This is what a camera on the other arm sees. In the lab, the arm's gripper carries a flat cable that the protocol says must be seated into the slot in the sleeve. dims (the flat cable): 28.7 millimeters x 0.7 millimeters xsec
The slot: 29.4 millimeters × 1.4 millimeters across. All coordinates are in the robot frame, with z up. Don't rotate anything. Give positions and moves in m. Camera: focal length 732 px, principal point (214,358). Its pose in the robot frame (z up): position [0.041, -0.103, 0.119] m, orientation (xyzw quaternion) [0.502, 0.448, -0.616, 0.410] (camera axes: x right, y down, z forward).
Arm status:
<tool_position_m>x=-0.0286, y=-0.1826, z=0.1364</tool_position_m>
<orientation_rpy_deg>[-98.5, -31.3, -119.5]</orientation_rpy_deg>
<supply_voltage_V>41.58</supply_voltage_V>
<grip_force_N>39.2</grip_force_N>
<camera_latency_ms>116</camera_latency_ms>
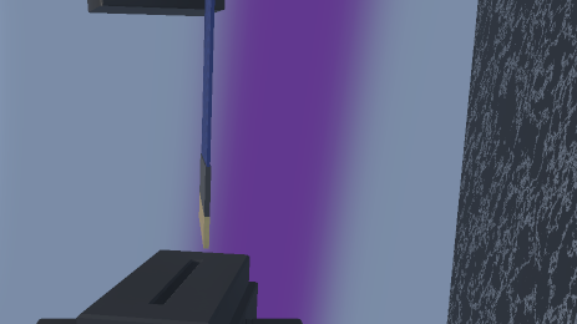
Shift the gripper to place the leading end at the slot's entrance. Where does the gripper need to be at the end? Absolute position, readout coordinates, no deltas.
x=-0.0214, y=-0.1840, z=0.1388

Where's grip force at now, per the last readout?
39.2 N
